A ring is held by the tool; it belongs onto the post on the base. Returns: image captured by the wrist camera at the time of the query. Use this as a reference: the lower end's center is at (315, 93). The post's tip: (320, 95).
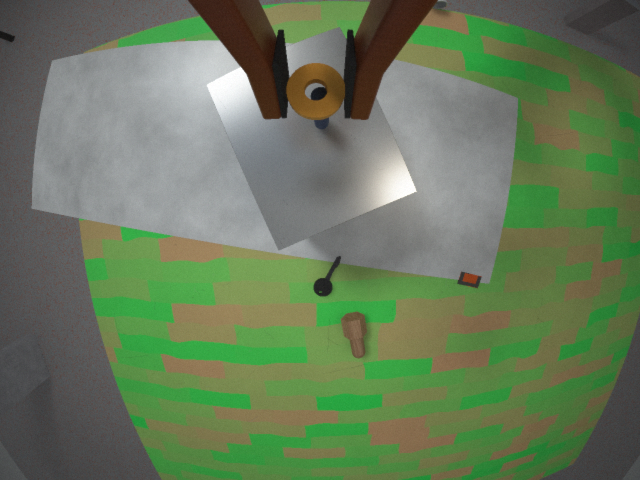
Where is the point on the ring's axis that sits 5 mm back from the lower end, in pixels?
(315, 90)
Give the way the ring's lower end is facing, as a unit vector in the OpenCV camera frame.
[-0.01, -0.21, 0.98]
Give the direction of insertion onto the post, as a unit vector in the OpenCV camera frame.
[0.02, -0.17, 0.99]
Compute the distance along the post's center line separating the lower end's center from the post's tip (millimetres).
3
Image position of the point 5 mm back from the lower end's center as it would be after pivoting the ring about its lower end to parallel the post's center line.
(315, 90)
